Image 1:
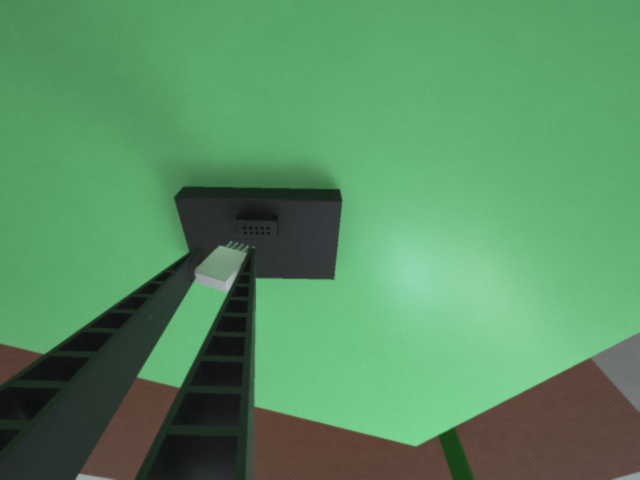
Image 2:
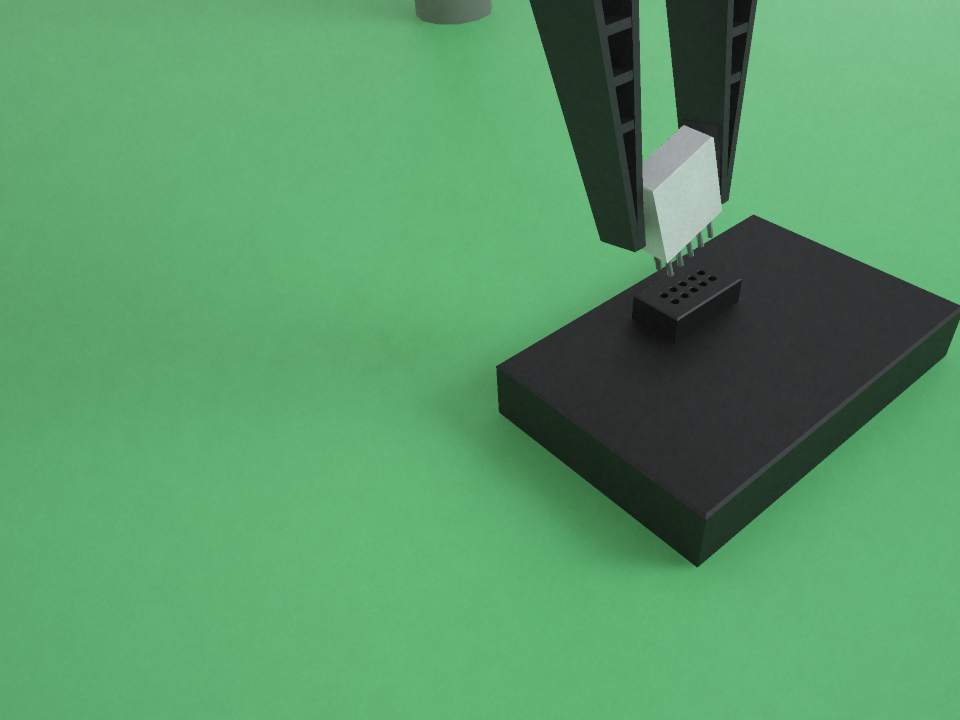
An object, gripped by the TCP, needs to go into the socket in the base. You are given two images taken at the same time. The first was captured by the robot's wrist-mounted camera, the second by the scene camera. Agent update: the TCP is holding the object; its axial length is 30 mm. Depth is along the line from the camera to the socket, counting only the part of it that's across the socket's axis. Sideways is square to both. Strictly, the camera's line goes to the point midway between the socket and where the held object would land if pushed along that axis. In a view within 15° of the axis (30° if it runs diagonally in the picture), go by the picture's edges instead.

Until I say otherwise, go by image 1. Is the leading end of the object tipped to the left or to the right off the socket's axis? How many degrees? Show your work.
Leading end at (242, 247)
20 mm back along its center line: (222, 269)
If it were straight, that would be at (234, 270)
The difference has a component of 12.6 px to the left
At about 2.03 px/mm, that's 12.6 / 2.03 = 6.2 mm
Its back end leans asin(6.2 / 20) = 18° that way, so its leading end points to the right
Answer: 18 degrees right

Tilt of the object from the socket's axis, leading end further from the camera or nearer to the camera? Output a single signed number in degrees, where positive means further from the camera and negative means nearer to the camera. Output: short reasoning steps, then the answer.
Leading end at (242, 247)
20 mm back along its center line: (222, 269)
If it were straight, that would be at (234, 270)
The difference has a component of 3.8 px further from the camera
At about 1.45 px/mm, that's 3.8 / 1.45 = 2.6 mm
Its back end leans asin(2.6 / 20) = 7° that way, so its leading end points nearer to the camera
Answer: -7

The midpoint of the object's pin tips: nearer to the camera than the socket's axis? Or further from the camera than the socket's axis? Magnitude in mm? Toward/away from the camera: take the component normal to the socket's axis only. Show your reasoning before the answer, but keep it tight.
Image 1: leading end at (242, 247), socket at (256, 230)
Image 2: leading end at (684, 251), socket at (688, 286)
Let g be the gap along the axis, d the offset away from image 1's camera, and s the offset to the right in image 1
s ≈ -4.8 mm
In image 1 it looks 10.9 mm out along the axis: 0.57 g + 0.82 d + 0.02 s = 10.9
In image 2 it looks 7.9 mm out along the axis: 0.82 g - 0.47 d + 0.33 s = 7.9
Solving: g = 13.8 mm, d = 3.8 mm
Answer: 3.8 mm further
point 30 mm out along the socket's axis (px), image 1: (247, 263)
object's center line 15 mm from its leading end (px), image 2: (677, 207)
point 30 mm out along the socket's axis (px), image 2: (701, 177)
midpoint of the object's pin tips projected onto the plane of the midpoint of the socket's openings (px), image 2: (679, 299)
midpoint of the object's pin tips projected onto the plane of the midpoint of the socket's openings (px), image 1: (247, 233)
